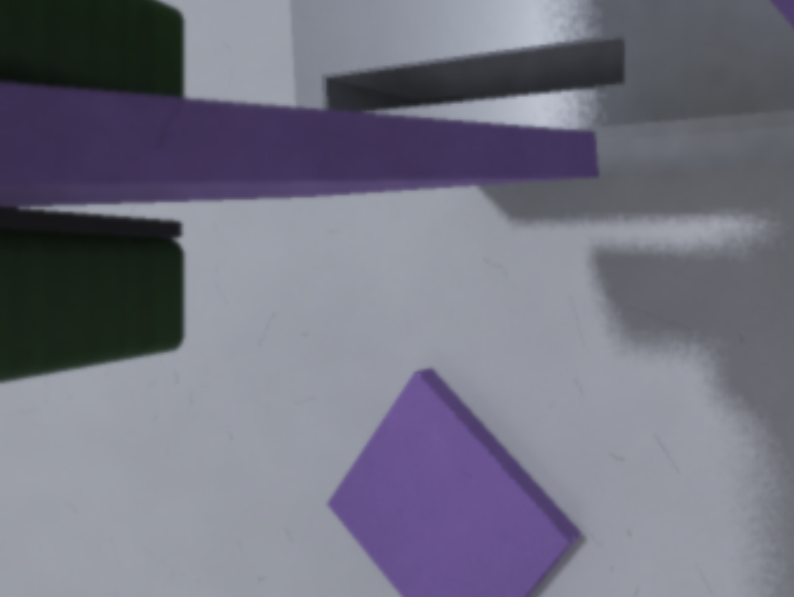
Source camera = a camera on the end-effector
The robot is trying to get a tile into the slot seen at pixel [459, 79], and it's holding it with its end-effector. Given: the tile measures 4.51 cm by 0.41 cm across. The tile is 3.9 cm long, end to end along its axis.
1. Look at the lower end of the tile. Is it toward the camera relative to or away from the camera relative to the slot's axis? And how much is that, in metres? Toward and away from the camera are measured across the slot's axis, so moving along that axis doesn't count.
toward, 0.0091 m
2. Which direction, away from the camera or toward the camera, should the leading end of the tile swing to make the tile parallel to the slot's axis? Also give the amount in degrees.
away, 6°
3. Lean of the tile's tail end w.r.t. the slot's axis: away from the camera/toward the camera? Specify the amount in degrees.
away, 6°
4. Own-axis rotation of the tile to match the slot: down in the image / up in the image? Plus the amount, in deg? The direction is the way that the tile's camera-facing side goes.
0°
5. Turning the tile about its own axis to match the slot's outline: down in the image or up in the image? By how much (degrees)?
0°
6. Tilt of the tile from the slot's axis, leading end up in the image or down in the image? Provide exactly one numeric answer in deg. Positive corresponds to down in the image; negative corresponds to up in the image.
-7
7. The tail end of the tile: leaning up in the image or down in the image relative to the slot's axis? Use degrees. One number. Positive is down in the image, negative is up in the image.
7
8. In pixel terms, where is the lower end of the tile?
(430, 169)
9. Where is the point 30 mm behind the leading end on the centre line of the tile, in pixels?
(39, 168)
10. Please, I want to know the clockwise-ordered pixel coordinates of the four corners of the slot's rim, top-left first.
(323, 77), (621, 37), (622, 82), (325, 114)
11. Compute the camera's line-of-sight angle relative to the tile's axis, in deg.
52°
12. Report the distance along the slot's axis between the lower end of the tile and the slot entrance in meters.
0.0115 m
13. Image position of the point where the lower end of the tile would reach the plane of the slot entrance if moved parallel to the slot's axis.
(503, 178)
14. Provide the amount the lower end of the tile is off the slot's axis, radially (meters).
0.0140 m
